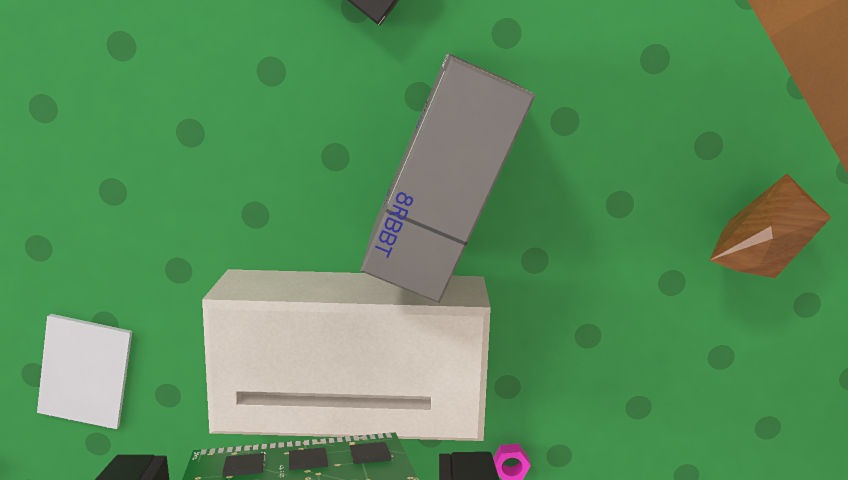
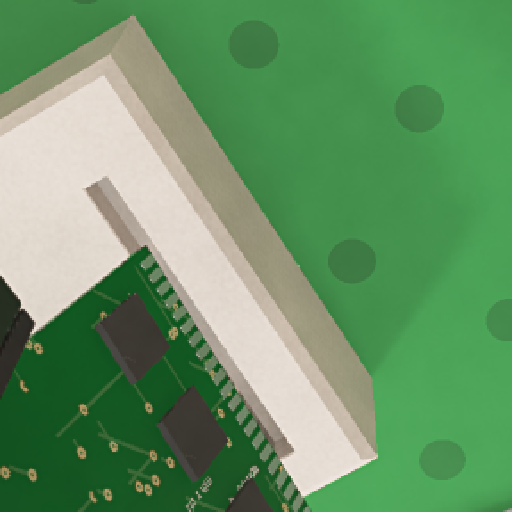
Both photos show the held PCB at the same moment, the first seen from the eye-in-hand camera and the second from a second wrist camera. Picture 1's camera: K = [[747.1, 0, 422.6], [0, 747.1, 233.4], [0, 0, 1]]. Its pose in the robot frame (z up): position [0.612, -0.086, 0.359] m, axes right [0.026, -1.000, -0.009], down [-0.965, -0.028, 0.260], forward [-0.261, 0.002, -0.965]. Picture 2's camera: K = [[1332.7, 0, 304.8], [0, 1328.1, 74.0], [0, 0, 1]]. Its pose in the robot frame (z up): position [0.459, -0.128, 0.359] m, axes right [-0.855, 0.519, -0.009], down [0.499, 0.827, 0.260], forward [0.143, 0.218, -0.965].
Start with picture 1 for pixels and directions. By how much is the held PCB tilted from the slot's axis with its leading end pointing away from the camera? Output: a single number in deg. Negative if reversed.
16

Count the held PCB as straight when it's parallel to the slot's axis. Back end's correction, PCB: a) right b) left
b

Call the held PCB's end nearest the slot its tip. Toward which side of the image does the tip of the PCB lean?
Left

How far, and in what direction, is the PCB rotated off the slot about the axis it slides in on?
2 degrees counterclockwise

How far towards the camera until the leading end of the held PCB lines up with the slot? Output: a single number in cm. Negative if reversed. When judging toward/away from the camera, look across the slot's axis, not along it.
0.6

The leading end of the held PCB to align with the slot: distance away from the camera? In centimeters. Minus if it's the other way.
-0.6
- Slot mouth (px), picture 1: (333, 401)
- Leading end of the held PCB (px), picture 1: (296, 443)
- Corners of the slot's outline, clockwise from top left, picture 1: (236, 391), (431, 397), (430, 410), (236, 404)
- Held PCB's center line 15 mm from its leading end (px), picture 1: (297, 464)
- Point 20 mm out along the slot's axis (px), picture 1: (323, 441)
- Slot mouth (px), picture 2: (192, 324)
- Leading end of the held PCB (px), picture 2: (237, 399)
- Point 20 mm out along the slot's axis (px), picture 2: (178, 391)
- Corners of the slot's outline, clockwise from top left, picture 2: (84, 189), (106, 176), (294, 451), (273, 463)
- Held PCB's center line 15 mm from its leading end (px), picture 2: (195, 451)
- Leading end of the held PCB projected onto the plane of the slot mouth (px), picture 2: (242, 349)
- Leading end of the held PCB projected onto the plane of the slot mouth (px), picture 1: (306, 414)
